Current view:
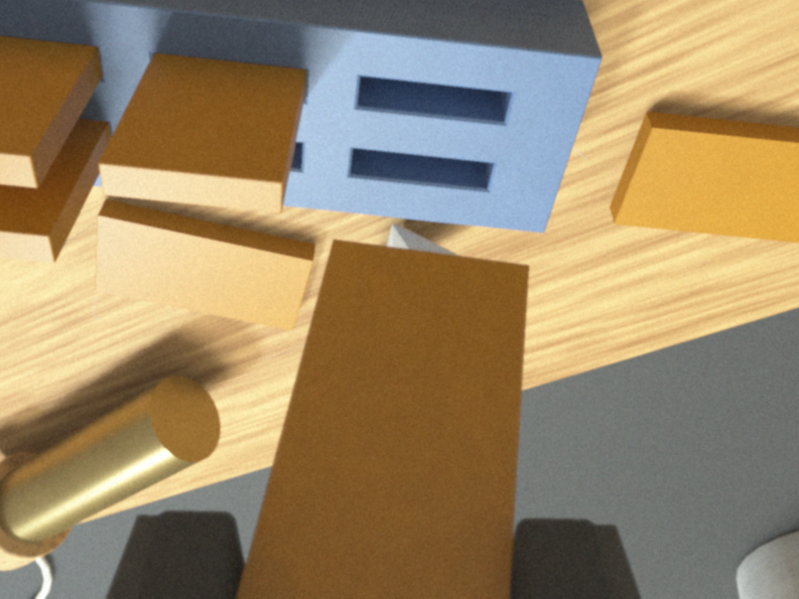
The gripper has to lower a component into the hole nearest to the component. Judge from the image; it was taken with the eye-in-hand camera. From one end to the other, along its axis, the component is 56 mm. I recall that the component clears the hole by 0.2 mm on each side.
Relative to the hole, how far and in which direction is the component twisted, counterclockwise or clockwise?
It's twisted 5° counterclockwise.

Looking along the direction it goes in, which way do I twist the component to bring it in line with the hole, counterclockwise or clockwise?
Twist it 5° clockwise.

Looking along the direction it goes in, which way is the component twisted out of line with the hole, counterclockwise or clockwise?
It's twisted 5° counterclockwise out of line.

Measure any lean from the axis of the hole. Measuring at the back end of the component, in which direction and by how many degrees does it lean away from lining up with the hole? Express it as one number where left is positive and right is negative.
+8°

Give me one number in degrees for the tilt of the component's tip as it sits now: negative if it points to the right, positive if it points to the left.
-8°

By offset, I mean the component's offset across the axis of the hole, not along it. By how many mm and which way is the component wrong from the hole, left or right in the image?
1.4 mm left

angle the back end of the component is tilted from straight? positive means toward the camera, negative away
-8°

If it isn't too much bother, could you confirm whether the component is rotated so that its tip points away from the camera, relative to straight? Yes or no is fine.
No

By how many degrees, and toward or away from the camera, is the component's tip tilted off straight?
8 degrees, toward the camera.
